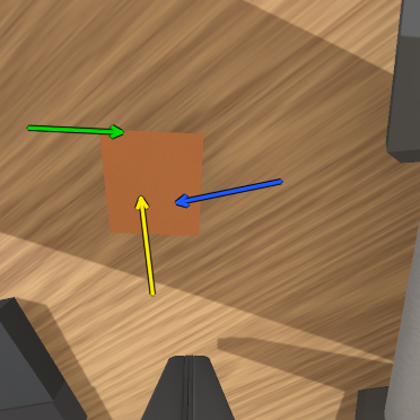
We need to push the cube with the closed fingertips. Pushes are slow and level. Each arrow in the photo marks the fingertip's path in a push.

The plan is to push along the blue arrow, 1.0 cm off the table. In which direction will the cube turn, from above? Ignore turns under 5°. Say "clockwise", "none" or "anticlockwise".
clockwise
